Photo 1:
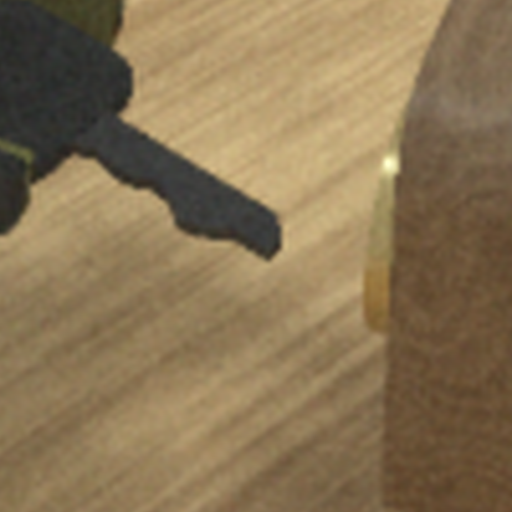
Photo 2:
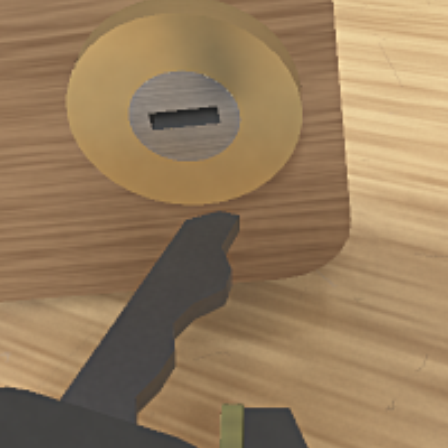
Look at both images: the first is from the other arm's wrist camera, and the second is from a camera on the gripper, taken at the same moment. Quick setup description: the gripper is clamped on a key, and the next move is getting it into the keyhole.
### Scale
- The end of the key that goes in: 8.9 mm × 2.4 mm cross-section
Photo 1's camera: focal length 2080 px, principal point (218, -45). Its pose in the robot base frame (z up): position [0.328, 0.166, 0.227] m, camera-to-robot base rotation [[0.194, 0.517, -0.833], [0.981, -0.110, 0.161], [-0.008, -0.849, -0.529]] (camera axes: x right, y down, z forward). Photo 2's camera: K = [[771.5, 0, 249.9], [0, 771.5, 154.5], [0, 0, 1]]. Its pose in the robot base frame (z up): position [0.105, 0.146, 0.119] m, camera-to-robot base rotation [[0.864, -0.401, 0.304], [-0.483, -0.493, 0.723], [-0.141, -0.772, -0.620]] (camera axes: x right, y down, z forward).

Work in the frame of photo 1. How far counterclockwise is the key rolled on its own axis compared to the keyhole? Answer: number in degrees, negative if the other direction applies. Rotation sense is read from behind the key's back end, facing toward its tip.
-7
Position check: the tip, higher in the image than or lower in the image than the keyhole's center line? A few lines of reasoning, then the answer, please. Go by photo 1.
Tip at (275, 250), keyhole at (397, 210)
Gap along the axis ≈ 14.2 mm
Pushed straight in, it lands at (383, 274)
Its miss has a component of 65.6 px down in the image
Scale that way ≈ 7.99 px/mm
Offset = 65.6 / 7.99 = 8.2 mm
Final answer: Lower
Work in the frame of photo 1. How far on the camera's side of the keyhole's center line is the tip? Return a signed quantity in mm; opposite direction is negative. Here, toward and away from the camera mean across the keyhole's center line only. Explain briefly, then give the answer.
Photo 1: tip at (275, 250), keyhole at (397, 210)
Photo 2: tip at (229, 220), keyhole at (184, 118)
Let g be the gap along the axis, d the offset away from photo 1's camera, and s the offset downward in photo 1
s ≈ 8.2 mm
In photo 1 it looks 14.1 mm out along the axis: 0.98 g - 0.18 d = 14.1
In photo 2 it looks 11.6 mm out along the axis: 0.6 g + 0.68 d + 0.42 s = 11.6
Solving: g = 14.3 mm, d = -0.6 mm
Final answer: 0.6
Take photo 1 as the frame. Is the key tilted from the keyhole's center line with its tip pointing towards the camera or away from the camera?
Towards
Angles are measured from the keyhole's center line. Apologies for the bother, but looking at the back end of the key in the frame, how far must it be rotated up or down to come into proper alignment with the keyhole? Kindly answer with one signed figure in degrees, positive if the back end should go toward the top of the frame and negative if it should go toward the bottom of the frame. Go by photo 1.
-18°
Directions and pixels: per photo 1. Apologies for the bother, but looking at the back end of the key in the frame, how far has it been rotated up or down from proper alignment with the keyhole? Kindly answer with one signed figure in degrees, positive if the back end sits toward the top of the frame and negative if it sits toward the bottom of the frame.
+18°
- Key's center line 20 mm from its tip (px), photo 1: (154, 176)
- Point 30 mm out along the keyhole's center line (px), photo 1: (174, 163)
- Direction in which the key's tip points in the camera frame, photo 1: [0.79, 0.43, -0.44]
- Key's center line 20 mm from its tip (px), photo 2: (158, 334)
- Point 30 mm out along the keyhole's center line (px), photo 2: (159, 290)
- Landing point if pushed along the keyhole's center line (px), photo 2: (233, 148)
